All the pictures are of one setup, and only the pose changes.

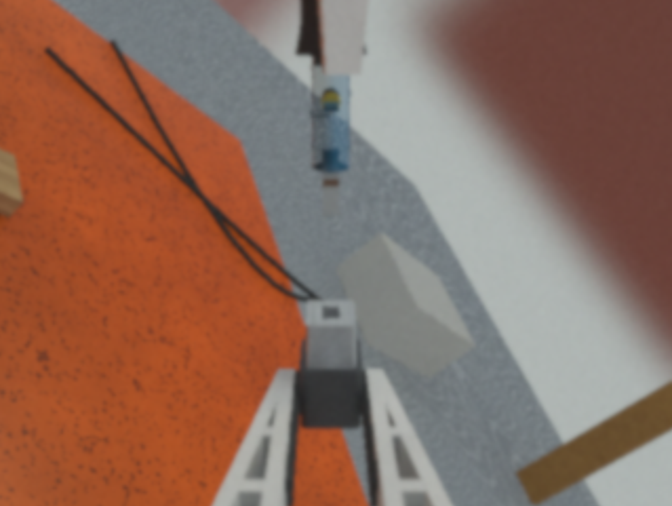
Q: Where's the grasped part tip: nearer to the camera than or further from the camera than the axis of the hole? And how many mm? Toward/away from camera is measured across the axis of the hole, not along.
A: 0 mm
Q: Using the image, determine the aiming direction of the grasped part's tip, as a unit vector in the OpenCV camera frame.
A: [0.00, 0.91, 0.42]

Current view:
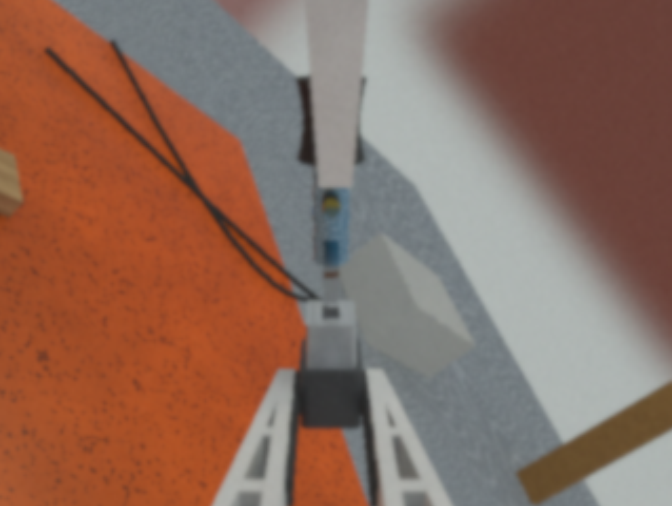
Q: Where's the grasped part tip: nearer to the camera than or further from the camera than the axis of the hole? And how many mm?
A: 0 mm
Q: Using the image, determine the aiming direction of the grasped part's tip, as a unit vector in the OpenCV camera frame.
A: [0.00, 0.91, 0.42]

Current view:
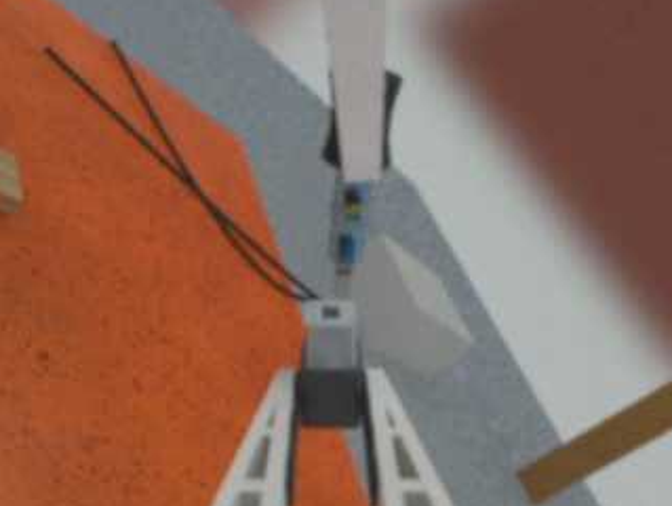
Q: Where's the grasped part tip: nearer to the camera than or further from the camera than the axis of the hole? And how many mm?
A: 0 mm
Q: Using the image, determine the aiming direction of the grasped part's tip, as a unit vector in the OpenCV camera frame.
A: [-0.09, 0.83, 0.55]

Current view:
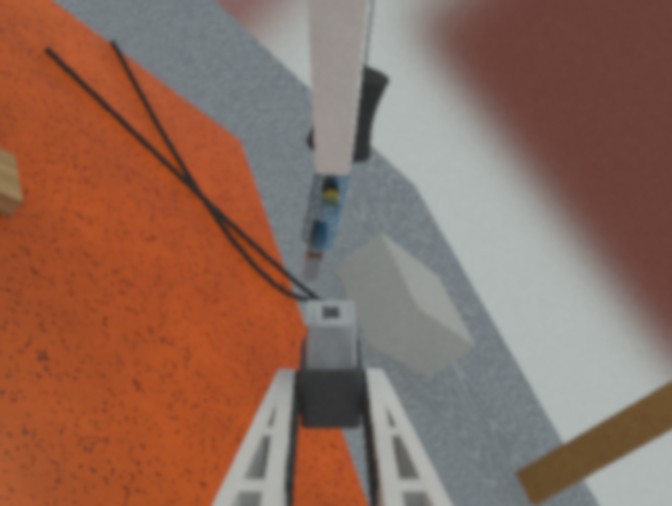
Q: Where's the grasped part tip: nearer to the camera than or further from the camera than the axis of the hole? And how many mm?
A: Further, 8 mm
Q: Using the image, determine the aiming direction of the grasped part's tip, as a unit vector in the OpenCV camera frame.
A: [-0.21, 0.82, 0.54]

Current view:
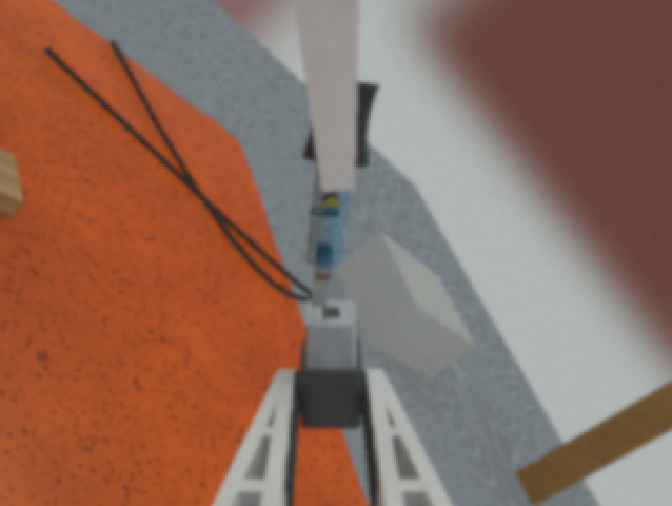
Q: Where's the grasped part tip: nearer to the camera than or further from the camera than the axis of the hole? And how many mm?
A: Nearer, 2 mm
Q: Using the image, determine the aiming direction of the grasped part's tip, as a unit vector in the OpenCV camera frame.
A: [-0.12, 0.93, 0.36]

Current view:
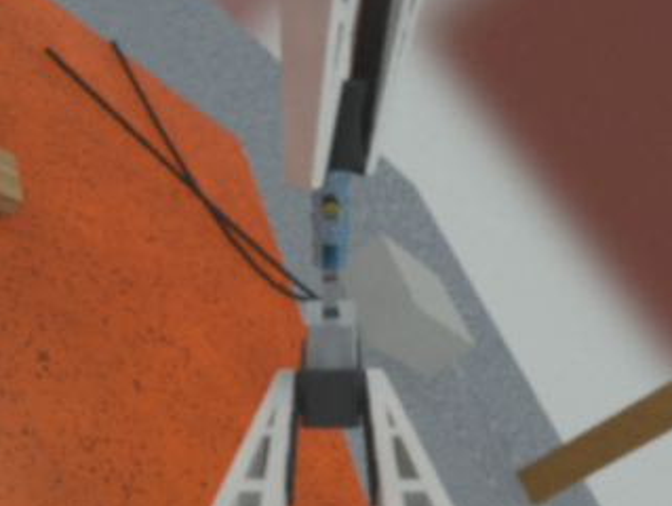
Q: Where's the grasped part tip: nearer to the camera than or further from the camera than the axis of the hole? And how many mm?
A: 0 mm
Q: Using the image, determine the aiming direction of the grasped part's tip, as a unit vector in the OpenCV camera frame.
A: [0.00, 0.90, 0.43]

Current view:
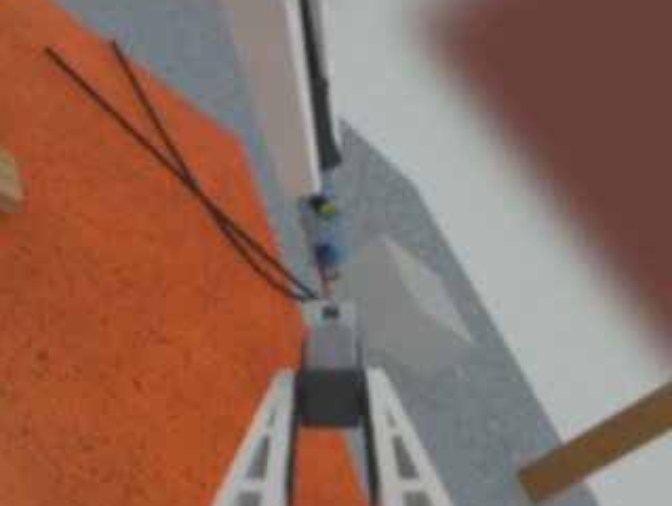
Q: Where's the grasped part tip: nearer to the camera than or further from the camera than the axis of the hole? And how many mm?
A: Further, 1 mm
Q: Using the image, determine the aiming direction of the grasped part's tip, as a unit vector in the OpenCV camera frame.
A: [0.18, 0.88, 0.44]
